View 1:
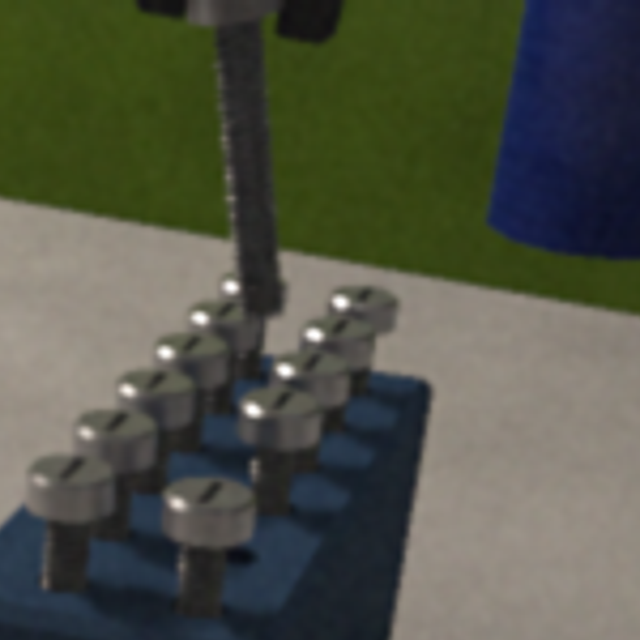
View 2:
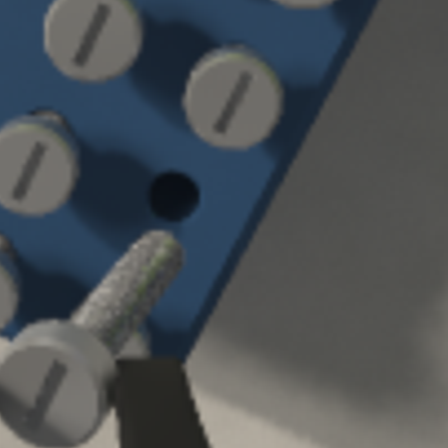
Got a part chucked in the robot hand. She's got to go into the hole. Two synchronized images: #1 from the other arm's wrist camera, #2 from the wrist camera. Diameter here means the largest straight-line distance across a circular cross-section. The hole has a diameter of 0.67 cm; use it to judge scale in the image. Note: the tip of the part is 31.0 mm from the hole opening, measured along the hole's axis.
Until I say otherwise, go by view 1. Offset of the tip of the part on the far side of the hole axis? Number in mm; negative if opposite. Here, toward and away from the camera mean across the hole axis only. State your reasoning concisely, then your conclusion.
View 1: tip at (260, 312), hole at (235, 553)
View 2: tip at (159, 254), hole at (173, 197)
Let g be the gap along the axis, d the offset away from view 1's camera, and s the offset to the right in view 1
s ≈ -0.3 mm
In view 1 it looks 29.9 mm out along the axis: 0.92 g + 0.39 d = 29.9
In view 2 it looks 6.4 mm out along the axis: 0.31 g - 0.95 d + 0.03 s = 6.4
Solving: g = 31.1 mm, d = 3.4 mm
=> 3.4
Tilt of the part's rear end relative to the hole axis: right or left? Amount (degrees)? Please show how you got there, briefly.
Tip at (260, 312)
30 mm back along its center line: (240, 55)
If it were straight, that would be at (289, 50)
The difference has a component of 48.7 px left
At about 8.56 px/mm, that's 48.7 / 8.56 = 5.7 mm
Its rear end leans asin(5.7 / 30) = 11° that way, so its tip points right
=> Left, 11 degrees
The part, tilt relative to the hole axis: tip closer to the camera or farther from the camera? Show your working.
If it were straight, the part would be seen about 74° from end-on
It's seen about 71° from end-on
Its rear end leans 74 - 71 = 3° closer to the camera, so its tip points farther from the camera
=> Farther
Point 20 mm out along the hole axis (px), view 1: (252, 407)
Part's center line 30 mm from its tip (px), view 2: (76, 357)
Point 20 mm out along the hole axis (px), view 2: (162, 249)
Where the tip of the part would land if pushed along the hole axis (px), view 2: (177, 173)
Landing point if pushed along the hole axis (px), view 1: (234, 543)
